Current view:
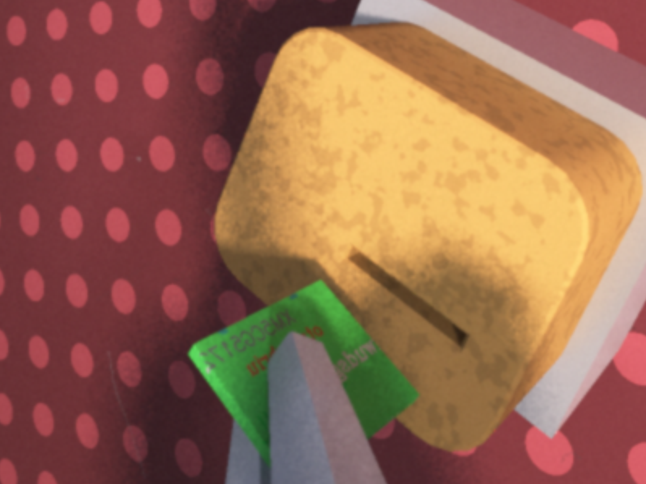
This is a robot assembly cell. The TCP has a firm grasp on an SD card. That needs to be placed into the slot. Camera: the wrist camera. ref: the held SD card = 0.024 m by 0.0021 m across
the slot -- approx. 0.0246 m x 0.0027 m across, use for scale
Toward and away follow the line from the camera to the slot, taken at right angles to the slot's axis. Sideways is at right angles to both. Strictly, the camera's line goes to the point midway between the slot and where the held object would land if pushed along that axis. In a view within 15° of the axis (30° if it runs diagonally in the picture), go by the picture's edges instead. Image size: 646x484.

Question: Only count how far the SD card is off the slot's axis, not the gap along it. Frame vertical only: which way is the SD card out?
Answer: Toward the bottom
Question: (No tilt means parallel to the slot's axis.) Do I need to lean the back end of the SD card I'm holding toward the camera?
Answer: Yes.
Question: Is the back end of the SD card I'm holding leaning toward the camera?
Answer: No.
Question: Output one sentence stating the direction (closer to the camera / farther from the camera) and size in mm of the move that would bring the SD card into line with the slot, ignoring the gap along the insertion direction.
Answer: Move it 5.3 mm closer to the camera.
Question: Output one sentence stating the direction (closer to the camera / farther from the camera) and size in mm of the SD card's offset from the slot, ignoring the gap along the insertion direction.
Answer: The SD card is 5.3 mm farther from the camera.
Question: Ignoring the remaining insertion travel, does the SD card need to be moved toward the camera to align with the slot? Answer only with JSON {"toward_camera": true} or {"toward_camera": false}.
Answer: {"toward_camera": true}
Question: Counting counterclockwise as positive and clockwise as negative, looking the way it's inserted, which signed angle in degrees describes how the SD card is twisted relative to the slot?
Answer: -10.6°
